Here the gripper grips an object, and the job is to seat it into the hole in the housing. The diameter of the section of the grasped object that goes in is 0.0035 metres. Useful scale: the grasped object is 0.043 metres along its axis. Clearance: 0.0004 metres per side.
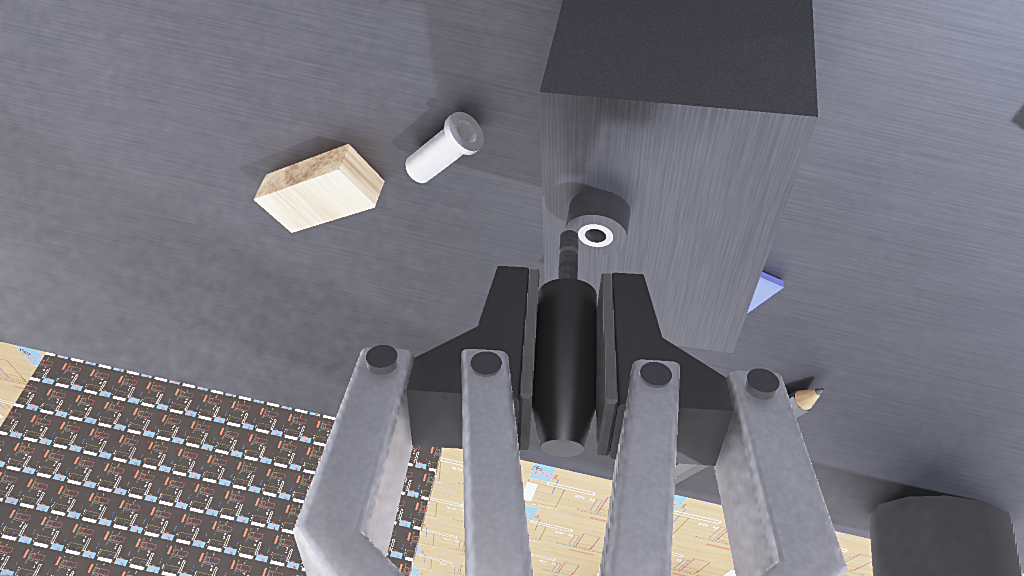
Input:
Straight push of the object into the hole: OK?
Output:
No. Swing the object's rear end 7.0° to the left, pivoting on its tip. Shift the object 4.9 mm to the right and 2.0 mm further from the camera. Then guide it straight in.
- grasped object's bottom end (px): (569, 233)
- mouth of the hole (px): (595, 235)
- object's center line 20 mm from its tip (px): (566, 323)
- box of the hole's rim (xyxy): [584, 228, 606, 242]
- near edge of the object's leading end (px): (570, 229)
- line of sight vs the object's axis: 51.3°
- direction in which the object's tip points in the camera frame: [0.07, -0.82, 0.57]
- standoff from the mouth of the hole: 2.3 mm
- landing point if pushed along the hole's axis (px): (571, 224)
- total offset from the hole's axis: 5.3 mm
